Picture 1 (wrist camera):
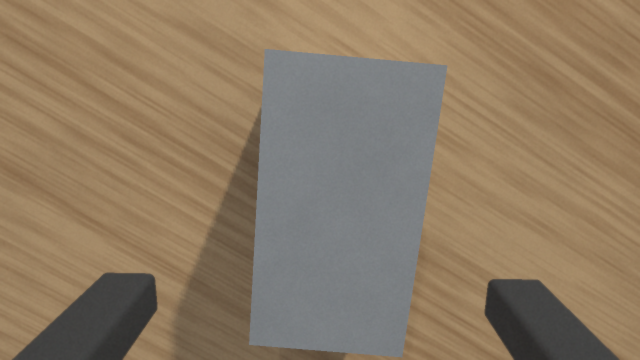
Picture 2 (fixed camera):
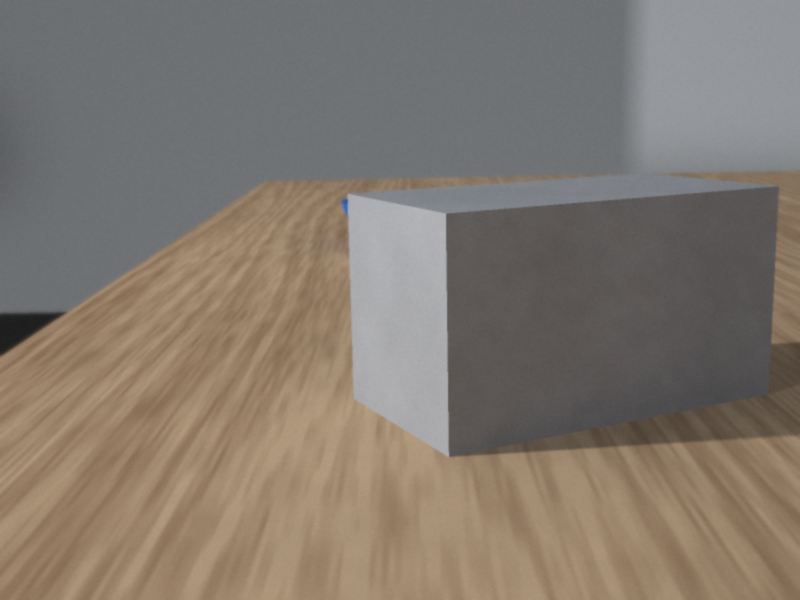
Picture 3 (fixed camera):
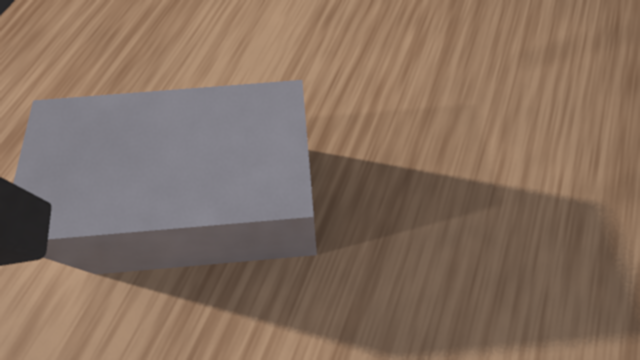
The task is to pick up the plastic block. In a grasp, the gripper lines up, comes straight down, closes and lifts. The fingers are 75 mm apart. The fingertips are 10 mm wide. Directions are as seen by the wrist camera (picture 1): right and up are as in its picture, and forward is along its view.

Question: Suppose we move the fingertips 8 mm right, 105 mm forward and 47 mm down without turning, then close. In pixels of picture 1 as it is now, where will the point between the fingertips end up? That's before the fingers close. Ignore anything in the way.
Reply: [337, 336]

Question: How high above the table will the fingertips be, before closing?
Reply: 40 mm

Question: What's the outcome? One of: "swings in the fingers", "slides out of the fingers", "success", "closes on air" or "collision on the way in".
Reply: closes on air

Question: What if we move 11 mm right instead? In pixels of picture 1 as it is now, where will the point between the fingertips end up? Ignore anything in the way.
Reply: [368, 294]

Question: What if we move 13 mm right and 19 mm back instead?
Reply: [392, 322]

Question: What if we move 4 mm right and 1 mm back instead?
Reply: [339, 295]

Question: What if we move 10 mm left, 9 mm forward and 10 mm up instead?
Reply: [280, 246]

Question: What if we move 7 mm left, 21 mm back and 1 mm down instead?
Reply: [284, 332]

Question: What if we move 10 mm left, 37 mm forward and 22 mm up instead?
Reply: [288, 193]

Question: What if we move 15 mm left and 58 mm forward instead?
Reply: [279, 252]
